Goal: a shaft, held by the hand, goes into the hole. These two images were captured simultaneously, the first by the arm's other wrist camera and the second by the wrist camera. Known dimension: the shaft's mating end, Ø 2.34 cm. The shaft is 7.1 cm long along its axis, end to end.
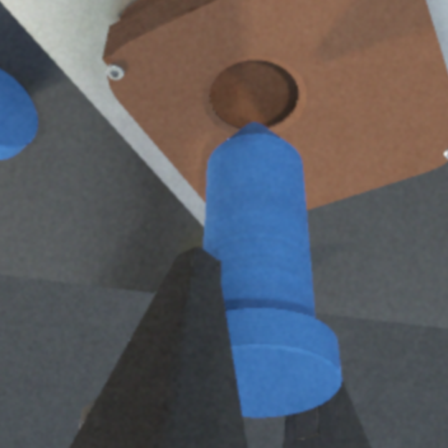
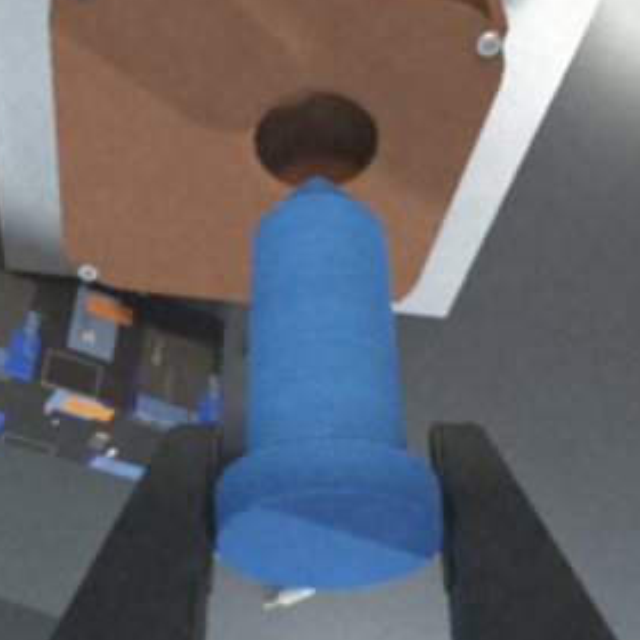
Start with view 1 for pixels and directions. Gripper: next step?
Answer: It's lined up and straight, so slide it straight in.
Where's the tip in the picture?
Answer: (254, 130)
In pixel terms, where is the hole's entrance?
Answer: (254, 99)
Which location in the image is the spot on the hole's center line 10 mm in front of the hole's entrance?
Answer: (254, 124)
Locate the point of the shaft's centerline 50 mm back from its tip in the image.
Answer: (257, 293)
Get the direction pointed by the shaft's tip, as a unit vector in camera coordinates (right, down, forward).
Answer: [0.00, -0.79, 0.61]
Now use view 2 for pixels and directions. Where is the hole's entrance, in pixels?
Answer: (316, 147)
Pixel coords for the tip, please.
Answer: (317, 188)
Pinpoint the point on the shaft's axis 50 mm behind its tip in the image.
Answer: (324, 416)
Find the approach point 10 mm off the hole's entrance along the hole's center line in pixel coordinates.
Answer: (316, 182)
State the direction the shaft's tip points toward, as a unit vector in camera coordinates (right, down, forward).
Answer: [-0.01, -0.79, 0.61]
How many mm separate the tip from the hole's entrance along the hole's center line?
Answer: 12.0 mm
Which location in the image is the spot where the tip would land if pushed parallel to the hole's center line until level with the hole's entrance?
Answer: (316, 146)
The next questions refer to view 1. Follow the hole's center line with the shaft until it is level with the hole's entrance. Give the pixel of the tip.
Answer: (253, 99)
